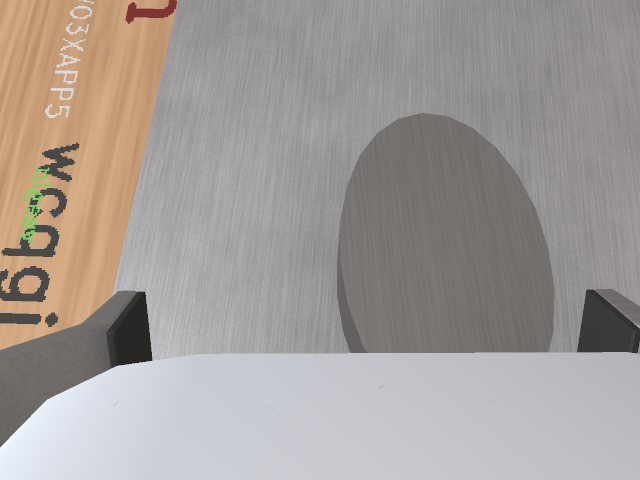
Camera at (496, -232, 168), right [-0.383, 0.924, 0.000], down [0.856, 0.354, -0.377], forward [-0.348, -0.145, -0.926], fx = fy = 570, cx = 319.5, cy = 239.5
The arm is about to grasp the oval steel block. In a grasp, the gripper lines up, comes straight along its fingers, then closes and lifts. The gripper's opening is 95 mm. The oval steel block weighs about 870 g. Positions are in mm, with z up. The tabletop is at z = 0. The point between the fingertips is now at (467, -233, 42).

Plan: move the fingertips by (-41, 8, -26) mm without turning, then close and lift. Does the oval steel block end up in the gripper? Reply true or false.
true

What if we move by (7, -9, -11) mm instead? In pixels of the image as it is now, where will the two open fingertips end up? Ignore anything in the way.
(116, 363) and (514, 362)

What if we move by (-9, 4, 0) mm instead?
(183, 310) and (602, 309)

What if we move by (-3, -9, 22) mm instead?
(81, 283) and (580, 281)
